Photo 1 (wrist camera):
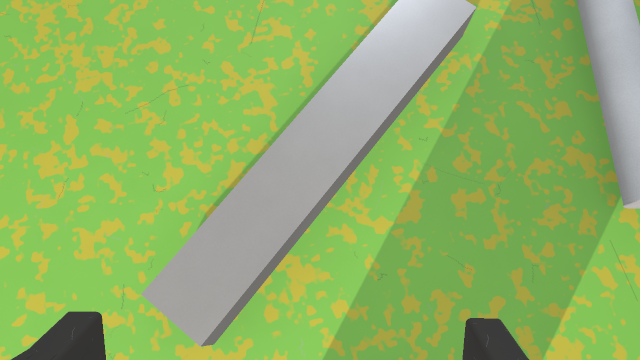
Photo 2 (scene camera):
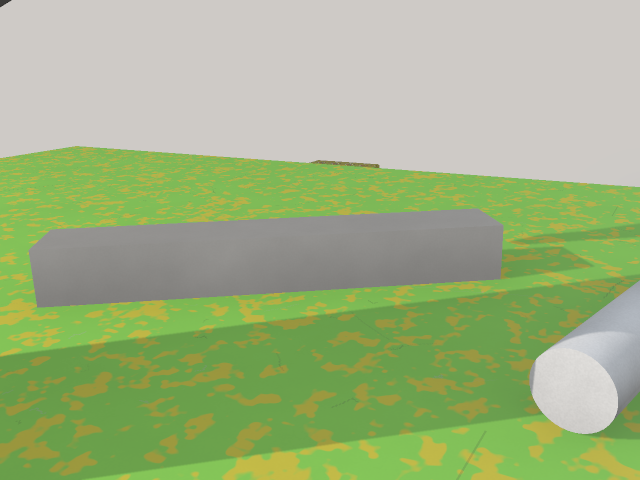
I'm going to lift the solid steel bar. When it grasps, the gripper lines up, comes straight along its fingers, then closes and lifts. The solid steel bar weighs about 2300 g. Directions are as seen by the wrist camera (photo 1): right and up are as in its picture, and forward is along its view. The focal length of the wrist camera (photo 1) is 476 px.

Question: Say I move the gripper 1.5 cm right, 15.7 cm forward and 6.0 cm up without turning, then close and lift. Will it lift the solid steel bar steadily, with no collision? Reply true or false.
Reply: false

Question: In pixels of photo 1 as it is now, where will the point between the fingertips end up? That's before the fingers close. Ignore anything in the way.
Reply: [330, 146]
